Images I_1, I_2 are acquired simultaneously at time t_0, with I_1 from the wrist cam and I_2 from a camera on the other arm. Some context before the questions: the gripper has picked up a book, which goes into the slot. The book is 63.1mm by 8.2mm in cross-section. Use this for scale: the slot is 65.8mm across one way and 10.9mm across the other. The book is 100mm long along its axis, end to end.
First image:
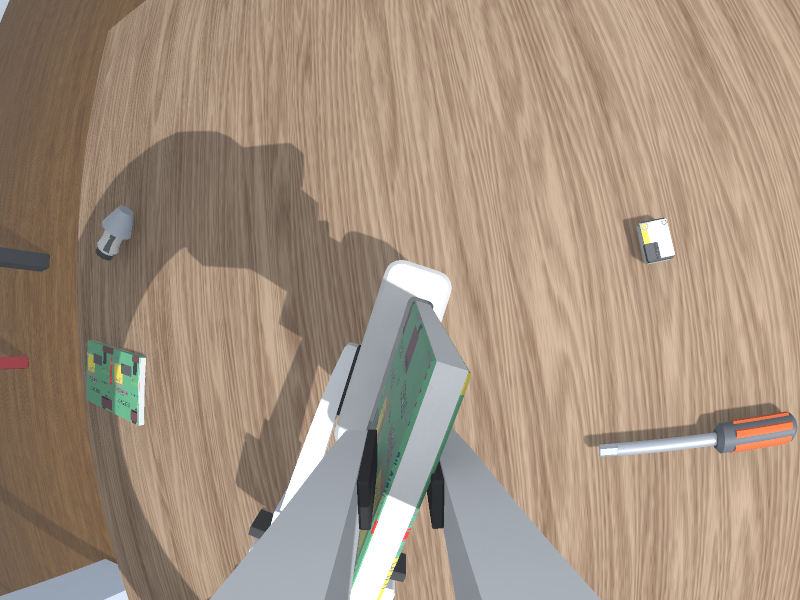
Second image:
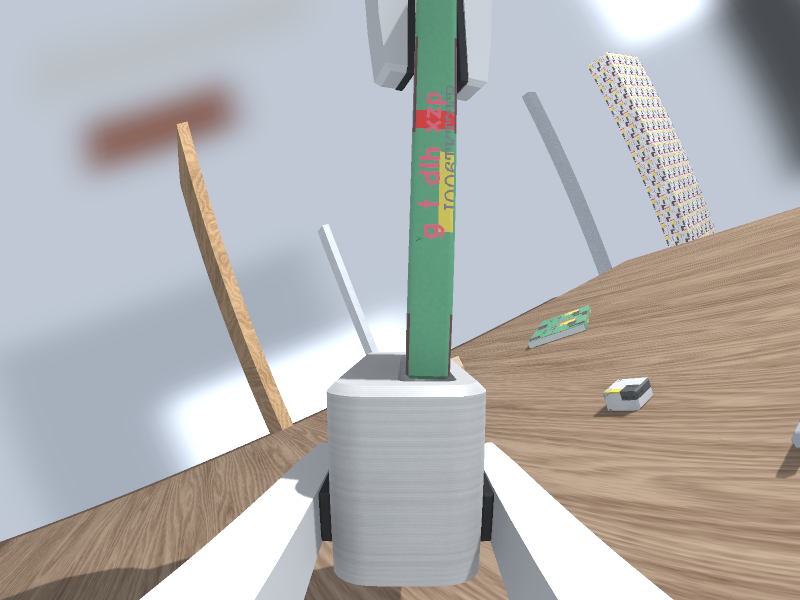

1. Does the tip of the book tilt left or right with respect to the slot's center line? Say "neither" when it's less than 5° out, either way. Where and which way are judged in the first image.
neither
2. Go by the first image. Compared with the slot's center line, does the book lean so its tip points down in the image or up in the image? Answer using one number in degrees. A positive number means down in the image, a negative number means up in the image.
-5.6
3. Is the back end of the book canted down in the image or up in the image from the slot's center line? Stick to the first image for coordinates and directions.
Down
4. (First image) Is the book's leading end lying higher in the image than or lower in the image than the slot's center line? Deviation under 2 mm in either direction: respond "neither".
neither
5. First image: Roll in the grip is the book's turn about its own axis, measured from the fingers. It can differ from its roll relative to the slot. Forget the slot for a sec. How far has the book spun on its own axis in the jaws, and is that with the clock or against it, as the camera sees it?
18.7 degrees with the clock
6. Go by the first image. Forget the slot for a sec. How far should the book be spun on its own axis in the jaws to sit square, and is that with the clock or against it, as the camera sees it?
18.7 degrees against the clock
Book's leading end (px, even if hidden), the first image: (398, 375)
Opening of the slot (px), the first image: (398, 373)
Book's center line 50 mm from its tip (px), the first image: (398, 419)
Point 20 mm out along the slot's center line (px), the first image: (398, 383)
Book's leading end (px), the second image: (422, 352)
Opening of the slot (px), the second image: (421, 364)
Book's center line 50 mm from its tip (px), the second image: (427, 154)
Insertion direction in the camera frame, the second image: [0.00, 1.00, -0.04]
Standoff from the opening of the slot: 3 mm
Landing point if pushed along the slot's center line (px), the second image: (422, 364)
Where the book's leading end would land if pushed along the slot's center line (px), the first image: (398, 373)
